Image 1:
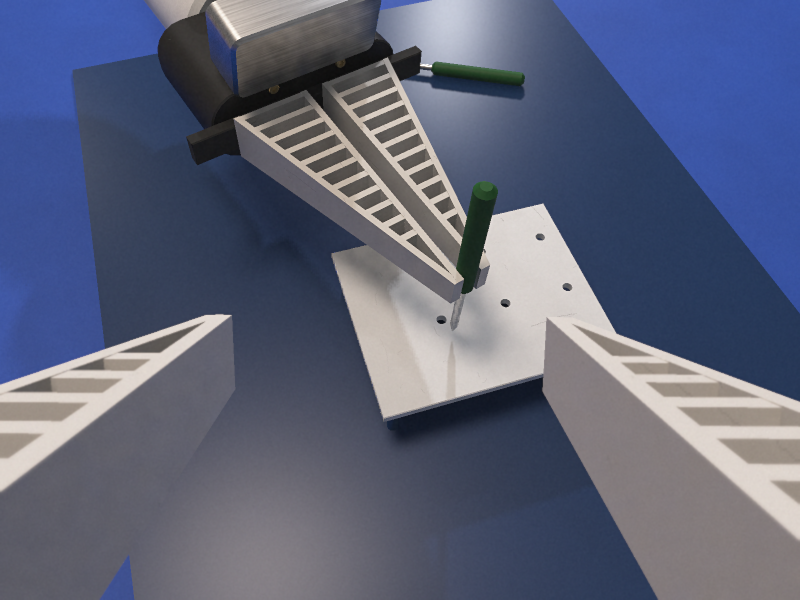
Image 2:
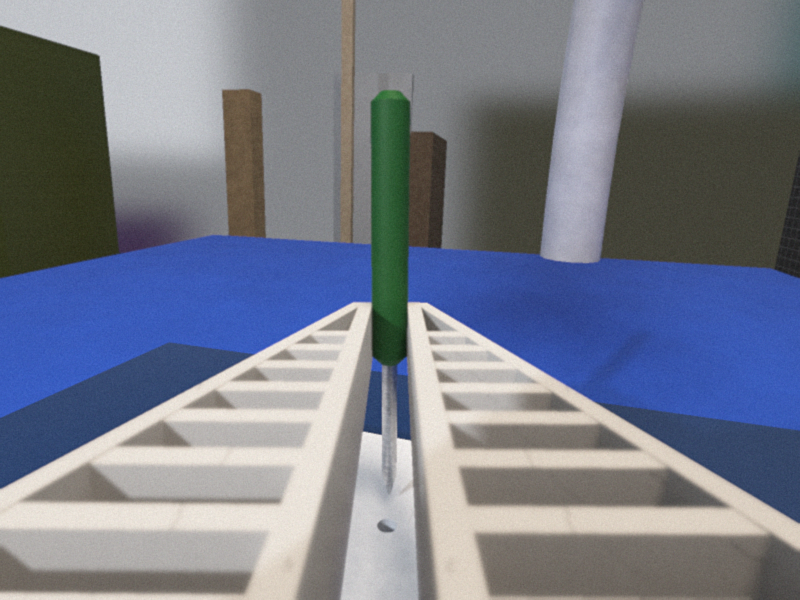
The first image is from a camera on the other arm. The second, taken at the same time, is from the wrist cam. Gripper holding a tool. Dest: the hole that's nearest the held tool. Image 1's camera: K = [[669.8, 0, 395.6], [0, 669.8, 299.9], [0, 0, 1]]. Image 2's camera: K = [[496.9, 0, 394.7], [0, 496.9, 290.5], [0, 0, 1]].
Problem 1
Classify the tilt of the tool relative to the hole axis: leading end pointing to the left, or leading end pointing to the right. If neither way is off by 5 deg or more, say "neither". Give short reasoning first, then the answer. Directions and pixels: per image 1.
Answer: Leading end at (452, 330)
50 mm back along its center line: (468, 263)
If it were straight, that would be at (463, 262)
The difference has a component of 5.2 px to the right
At about 2.69 px/mm, that's 5.2 / 2.69 = 1.9 mm
Its upper end leans asin(1.9 / 50) = 2° that way, so its leading end points to the left
Answer: neither
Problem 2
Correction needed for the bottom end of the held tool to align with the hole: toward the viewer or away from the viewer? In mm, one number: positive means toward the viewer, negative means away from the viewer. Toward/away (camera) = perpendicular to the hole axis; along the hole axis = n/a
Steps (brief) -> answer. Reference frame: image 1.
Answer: Image 1: leading end at (452, 330), hole at (441, 319)
Image 2: leading end at (389, 494), hole at (387, 525)
Let g be the gap along the axis, d the offset away from image 1's camera, and s the offset to the right in image 1
s ≈ 5.5 mm
In image 1 it looks -4.2 mm out along the axis: 0.53 g + 0.85 d - 0.01 s = -4.2
In image 2 it looks 6.9 mm out along the axis: 0.78 g - 0.45 d + 0.43 s = 6.9
Solving: g = 2.2 mm, d = -6.3 mm
Answer: -6.3
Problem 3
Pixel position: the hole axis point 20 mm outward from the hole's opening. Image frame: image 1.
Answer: (444, 294)
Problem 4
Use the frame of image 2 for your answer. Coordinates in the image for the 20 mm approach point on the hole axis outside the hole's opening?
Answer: (389, 446)
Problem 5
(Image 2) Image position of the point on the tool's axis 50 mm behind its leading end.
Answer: (389, 292)
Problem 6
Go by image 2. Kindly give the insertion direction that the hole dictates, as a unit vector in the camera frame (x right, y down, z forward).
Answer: [-0.03, 0.97, 0.23]
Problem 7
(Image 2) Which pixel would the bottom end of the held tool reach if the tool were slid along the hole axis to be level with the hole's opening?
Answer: (388, 502)
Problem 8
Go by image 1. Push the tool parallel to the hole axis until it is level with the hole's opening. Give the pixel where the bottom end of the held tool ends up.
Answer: (452, 333)
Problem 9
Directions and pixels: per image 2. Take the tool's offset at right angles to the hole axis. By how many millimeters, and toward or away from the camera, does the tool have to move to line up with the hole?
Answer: 8.2 mm toward the camera.
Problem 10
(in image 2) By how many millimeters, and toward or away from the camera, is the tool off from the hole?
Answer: 8.2 mm away from the camera.
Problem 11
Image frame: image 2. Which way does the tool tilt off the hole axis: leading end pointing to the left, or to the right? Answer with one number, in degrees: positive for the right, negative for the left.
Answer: 1
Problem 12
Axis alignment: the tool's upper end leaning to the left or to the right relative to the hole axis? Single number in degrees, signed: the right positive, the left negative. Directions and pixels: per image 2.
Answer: -1
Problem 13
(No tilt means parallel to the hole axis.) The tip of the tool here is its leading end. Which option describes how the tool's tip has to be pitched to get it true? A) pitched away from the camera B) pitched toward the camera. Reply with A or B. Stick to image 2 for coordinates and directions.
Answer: A
